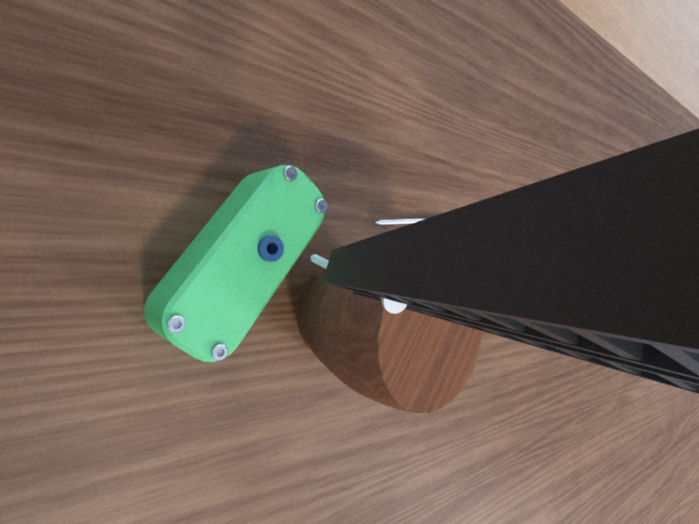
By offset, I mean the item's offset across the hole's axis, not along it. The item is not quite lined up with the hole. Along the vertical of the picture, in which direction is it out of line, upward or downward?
Downward

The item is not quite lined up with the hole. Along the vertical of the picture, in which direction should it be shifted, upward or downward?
Upward

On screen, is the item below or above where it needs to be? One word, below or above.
below

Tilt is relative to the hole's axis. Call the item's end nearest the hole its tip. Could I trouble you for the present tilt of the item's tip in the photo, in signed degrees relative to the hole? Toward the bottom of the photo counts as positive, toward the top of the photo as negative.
-7°

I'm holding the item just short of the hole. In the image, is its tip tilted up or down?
Up

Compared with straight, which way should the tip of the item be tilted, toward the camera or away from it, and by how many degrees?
Toward the camera, 16°
